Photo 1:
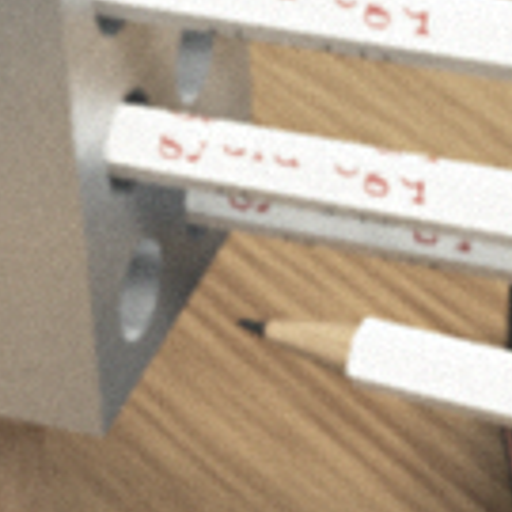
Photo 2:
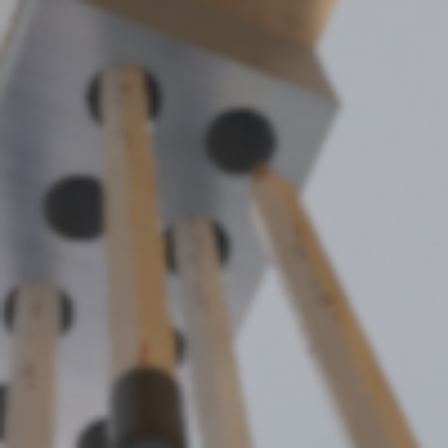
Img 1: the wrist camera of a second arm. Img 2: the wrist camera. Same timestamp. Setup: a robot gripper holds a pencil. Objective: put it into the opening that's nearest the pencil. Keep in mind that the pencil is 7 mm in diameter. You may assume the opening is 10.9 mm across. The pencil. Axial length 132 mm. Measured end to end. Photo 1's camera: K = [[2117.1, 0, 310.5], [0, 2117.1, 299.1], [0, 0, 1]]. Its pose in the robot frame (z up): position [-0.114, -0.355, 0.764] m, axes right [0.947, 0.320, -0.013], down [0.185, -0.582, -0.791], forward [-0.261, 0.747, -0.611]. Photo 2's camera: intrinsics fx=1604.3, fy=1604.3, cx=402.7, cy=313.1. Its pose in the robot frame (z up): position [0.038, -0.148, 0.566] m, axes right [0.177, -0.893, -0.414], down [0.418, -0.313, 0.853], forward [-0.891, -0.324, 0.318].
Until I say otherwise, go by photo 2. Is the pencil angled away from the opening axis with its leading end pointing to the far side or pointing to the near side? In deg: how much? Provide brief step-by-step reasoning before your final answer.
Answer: Leading end at (256, 162)
50 mm back along its center line: (324, 316)
If it were straight, that would be at (298, 308)
The difference has a component of 14.5 px to the far side
At about 7.86 px/mm, that's 14.5 / 7.86 = 1.8 mm
Its rear end leans asin(1.8 / 50) = 2° that way, so its leading end points to the near side
Final answer: near side, 2 deg

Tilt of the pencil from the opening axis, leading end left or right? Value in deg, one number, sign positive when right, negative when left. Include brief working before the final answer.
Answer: Leading end at (256, 162)
50 mm back along its center line: (324, 316)
If it were straight, that would be at (298, 308)
The difference has a component of 23.0 px right
At about 8.74 px/mm, that's 23.0 / 8.74 = 2.6 mm
Its rear end leans asin(2.6 / 50) = 3° that way, so its leading end points left
Final answer: -3
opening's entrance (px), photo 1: (140, 288)
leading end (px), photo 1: (238, 322)
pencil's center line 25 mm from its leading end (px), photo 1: (469, 379)
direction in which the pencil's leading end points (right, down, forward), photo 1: [-0.93, -0.22, 0.31]
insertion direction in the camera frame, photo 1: [-0.95, -0.19, 0.26]
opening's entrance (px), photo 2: (240, 142)
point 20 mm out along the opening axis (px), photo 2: (253, 189)
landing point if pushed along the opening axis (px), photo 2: (249, 137)
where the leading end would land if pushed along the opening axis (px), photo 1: (138, 302)
